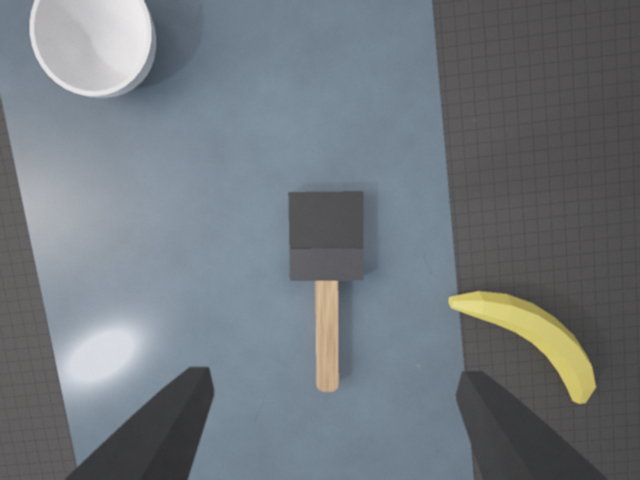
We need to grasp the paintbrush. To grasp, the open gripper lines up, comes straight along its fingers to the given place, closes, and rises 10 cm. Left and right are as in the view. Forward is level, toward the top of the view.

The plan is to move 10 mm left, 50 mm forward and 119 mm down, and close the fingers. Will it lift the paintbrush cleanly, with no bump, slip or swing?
Yes

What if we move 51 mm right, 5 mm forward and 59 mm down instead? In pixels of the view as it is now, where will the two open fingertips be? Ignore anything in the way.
[333, 318] and [503, 320]

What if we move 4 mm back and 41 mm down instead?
[241, 345] and [425, 348]

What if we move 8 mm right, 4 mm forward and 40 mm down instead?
[254, 331] and [441, 334]

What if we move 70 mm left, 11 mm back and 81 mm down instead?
[158, 328] and [303, 329]
